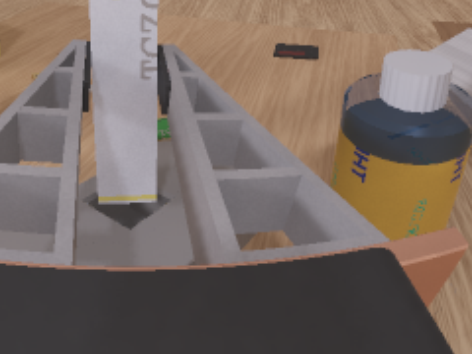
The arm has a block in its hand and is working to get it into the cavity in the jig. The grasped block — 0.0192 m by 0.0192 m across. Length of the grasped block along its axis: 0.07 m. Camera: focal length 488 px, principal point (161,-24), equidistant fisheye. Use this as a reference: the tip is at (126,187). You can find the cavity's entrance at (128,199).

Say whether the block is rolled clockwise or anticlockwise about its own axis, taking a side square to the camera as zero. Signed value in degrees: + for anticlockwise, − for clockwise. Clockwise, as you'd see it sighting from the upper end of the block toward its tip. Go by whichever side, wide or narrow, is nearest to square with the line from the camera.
2
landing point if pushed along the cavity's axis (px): (126,196)
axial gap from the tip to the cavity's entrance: 4.3 mm
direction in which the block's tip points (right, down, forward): [-0.01, 0.98, 0.18]
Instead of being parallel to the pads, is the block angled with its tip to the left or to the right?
right
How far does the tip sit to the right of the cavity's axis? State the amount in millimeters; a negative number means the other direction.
-0.6
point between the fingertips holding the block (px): (123,56)
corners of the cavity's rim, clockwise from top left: (86,200), (127,175), (171,197), (129,226)
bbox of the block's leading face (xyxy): [98, 171, 156, 204]
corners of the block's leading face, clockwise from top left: (98,173), (151,171), (156,201), (98,204)
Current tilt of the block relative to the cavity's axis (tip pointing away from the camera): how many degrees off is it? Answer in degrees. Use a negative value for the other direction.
-1
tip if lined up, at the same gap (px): (128,189)
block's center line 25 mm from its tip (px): (124,124)
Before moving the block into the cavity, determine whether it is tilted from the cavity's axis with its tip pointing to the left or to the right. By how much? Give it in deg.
left, 1°
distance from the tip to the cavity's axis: 1.8 mm
